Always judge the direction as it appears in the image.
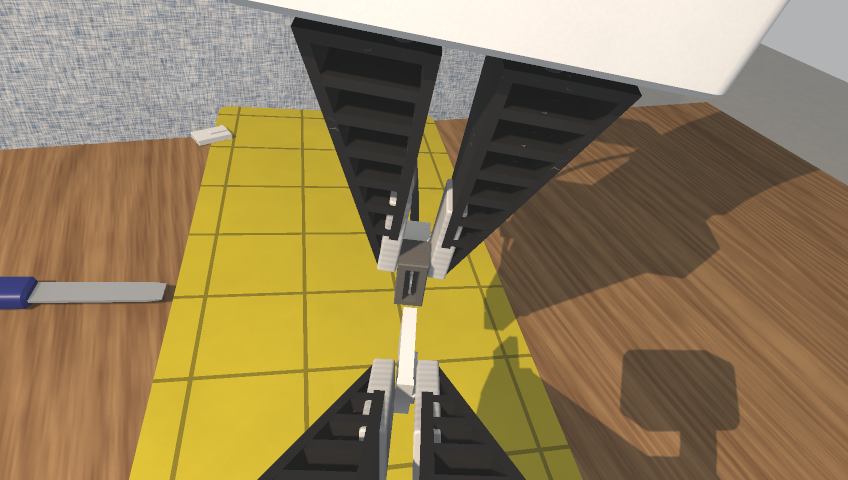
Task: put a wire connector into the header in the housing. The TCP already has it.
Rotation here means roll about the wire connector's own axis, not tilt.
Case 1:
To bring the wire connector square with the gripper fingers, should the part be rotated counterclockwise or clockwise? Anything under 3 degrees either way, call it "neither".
Counterclockwise
